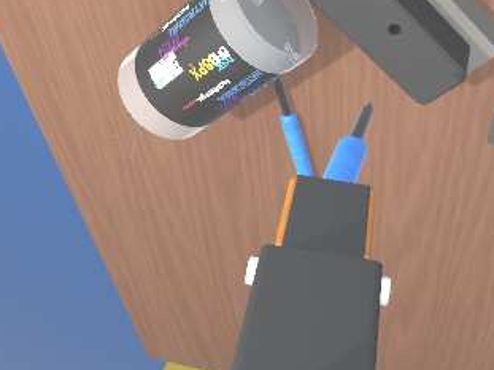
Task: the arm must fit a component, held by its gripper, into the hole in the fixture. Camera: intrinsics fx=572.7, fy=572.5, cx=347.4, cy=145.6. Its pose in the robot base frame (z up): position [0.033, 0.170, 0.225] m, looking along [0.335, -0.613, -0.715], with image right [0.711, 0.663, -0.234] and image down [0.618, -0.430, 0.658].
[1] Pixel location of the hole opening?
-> (394, 30)
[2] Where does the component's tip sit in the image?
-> (370, 102)
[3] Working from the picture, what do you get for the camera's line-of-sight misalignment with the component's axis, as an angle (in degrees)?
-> 30°
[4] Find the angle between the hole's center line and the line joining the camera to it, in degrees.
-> 32°
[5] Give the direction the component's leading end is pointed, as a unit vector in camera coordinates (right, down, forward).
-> [0.22, -0.53, 0.82]
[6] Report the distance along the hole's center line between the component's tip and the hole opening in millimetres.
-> 44 mm
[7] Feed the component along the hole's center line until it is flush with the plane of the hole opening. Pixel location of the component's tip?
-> (394, 32)
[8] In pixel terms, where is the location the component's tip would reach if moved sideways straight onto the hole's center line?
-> (371, 100)
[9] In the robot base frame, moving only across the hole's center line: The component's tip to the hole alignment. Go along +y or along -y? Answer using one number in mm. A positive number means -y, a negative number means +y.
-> -1
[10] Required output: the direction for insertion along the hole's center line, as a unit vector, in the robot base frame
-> [0.00, 0.00, -1.00]
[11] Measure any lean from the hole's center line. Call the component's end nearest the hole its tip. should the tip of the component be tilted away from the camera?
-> no
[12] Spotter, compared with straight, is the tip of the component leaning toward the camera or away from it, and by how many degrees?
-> Away from the camera, 9°
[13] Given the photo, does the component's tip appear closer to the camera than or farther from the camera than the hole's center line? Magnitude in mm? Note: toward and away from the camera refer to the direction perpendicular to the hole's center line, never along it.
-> farther, 1 mm
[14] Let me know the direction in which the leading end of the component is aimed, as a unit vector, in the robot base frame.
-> [0.11, -0.12, -0.99]
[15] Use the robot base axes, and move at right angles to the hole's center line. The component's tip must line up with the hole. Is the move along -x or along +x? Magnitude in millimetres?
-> -x, 1 mm
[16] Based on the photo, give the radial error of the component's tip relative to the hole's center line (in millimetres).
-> 1 mm
